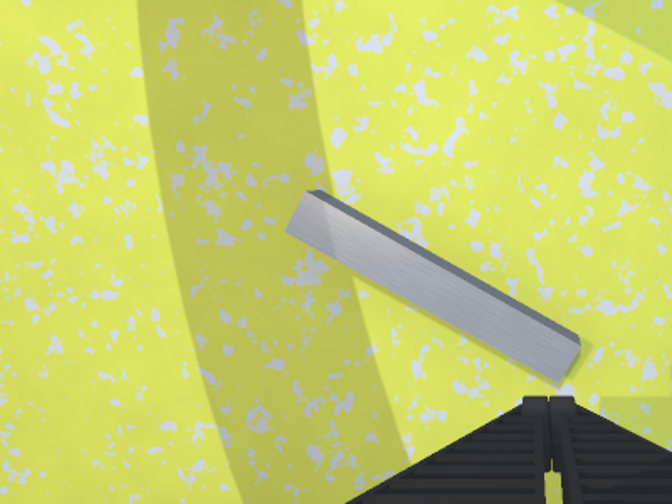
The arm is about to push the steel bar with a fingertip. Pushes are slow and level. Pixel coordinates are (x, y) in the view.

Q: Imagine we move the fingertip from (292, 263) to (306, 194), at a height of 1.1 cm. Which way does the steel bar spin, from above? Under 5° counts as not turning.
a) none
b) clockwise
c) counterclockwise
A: b

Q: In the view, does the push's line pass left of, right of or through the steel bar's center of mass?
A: Left of it

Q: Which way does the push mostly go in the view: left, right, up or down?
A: up
